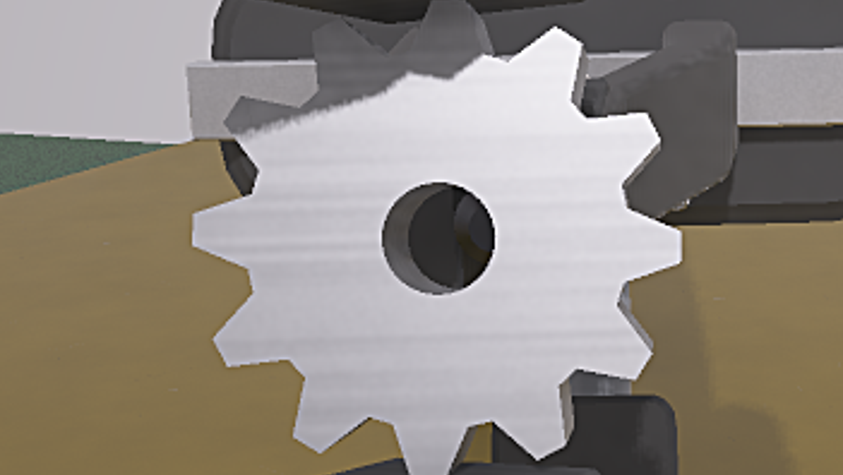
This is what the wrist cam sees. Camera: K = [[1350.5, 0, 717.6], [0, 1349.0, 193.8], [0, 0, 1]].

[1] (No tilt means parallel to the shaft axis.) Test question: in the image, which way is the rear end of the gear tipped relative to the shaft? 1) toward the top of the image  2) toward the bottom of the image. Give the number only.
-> 1
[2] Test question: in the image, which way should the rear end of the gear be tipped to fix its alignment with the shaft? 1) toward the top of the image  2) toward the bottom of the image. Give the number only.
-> 2
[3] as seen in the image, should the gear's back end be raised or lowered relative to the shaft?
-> it should be lowered.
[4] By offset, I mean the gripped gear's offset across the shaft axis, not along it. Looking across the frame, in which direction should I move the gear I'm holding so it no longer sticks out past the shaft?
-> To the right.
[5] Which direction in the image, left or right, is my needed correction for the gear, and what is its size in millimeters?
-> Right, 2.4 mm
